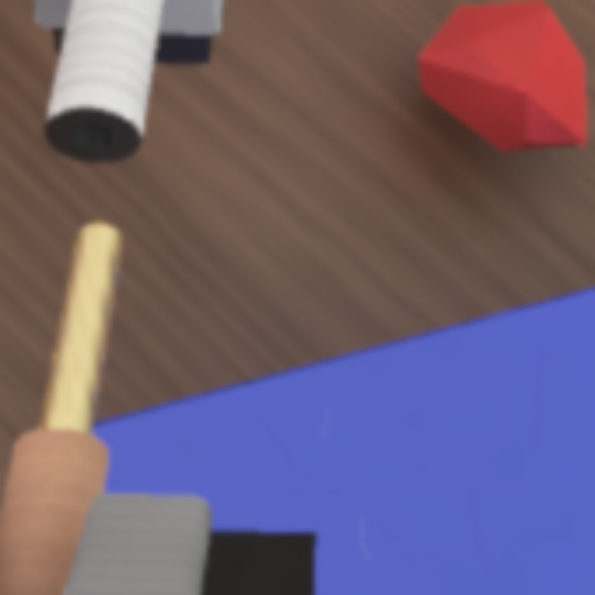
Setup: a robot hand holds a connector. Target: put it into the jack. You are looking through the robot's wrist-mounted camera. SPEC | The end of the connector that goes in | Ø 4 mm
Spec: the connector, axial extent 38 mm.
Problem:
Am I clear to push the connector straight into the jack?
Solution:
Not yet. Tilt the connector's rear end 3° away from the camera, pivoting on its tip. Move the connector 2 mm left and 7 mm away from the camera. Then slide it straight in.
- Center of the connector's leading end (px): (101, 232)
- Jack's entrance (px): (92, 135)
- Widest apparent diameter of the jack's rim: 46 px
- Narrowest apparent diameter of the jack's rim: 26 px
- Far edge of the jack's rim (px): (90, 148)
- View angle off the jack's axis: 58°
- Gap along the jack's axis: 13 mm
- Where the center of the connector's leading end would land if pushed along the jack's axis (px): (123, 100)
